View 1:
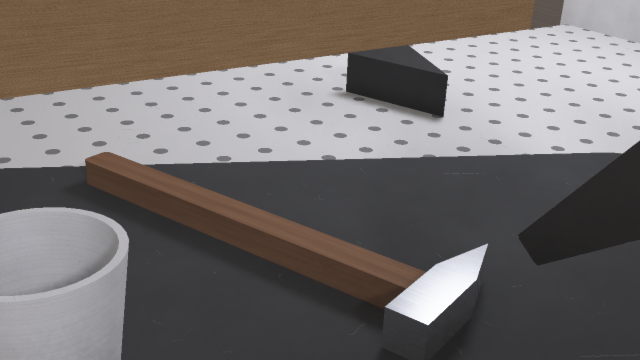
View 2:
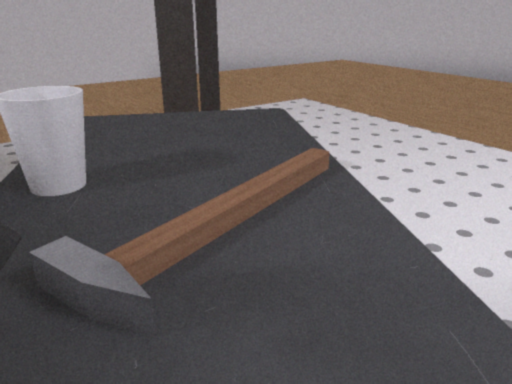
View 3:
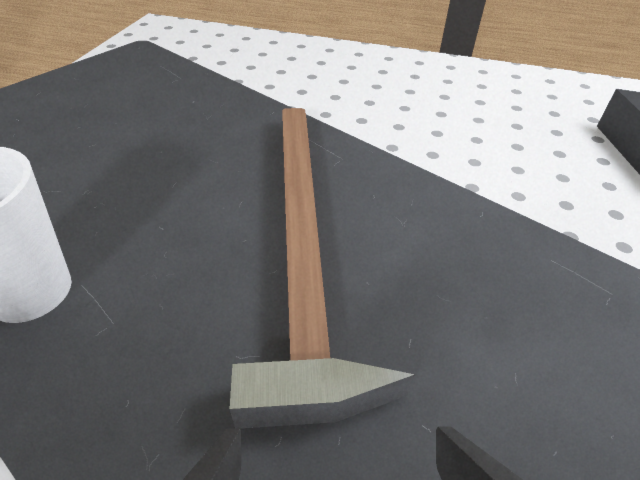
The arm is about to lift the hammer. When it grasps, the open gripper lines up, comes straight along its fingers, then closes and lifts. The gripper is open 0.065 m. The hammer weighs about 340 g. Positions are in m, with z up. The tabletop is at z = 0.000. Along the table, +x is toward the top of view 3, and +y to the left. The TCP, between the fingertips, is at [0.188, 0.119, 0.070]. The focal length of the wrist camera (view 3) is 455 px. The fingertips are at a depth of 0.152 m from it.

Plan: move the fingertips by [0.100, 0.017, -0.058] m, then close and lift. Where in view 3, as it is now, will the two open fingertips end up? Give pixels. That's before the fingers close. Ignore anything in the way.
[244, 306] and [356, 305]

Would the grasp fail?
No.

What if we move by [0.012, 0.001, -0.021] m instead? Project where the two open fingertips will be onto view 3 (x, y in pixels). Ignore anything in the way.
[249, 436] and [417, 434]
